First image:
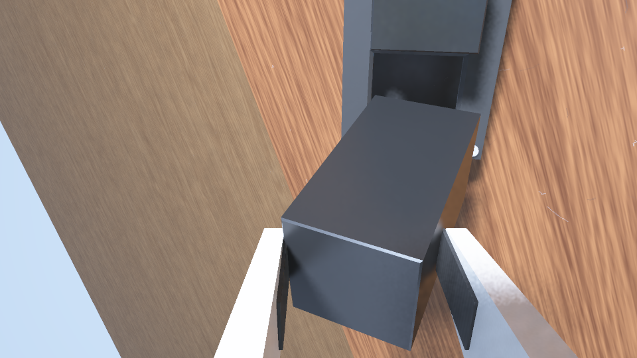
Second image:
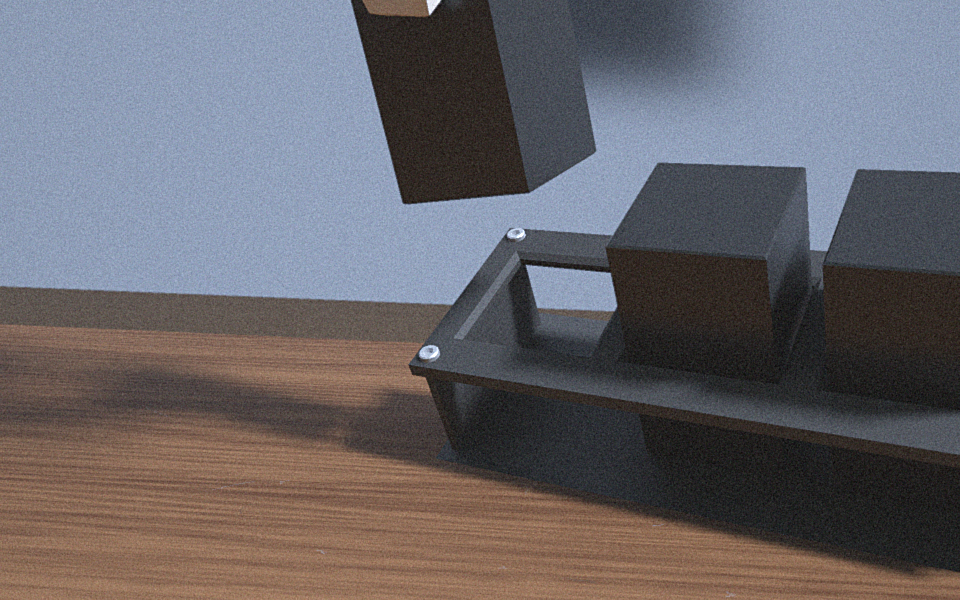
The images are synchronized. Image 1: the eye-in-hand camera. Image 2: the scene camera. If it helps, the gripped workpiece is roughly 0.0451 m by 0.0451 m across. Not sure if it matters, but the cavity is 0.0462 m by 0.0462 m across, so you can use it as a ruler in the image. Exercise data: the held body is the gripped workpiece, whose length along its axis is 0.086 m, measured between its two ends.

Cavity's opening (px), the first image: (413, 98)
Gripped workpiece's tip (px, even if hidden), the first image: (421, 147)
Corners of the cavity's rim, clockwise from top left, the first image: (373, 54), (464, 57), (451, 139), (369, 134)
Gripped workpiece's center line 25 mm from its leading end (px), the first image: (404, 179)
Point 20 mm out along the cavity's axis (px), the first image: (414, 112)
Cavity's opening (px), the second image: (550, 299)
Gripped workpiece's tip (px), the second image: (501, 178)
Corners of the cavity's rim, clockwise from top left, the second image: (518, 254), (636, 265), (586, 352), (461, 335)
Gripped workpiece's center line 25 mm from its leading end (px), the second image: (483, 99)
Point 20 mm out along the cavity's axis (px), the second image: (538, 252)
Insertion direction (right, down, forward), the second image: [0.24, 0.78, 0.58]
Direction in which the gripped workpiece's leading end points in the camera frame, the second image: [0.22, 0.93, 0.30]
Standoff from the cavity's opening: 50.2 mm
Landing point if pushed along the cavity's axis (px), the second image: (535, 304)
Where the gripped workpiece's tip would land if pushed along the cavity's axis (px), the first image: (419, 106)

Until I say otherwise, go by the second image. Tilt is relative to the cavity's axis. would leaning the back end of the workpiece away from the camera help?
no

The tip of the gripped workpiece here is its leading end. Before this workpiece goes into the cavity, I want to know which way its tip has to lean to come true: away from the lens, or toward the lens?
Away from the lens

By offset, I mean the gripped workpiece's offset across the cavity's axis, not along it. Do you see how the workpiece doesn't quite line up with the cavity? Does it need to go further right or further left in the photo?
It needs to go further right.

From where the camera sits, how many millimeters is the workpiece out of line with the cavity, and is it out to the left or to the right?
5.3 mm, to the left

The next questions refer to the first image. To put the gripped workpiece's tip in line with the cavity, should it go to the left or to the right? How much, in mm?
2.5 mm left

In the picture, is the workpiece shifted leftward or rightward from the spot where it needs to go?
It's shifted rightward.
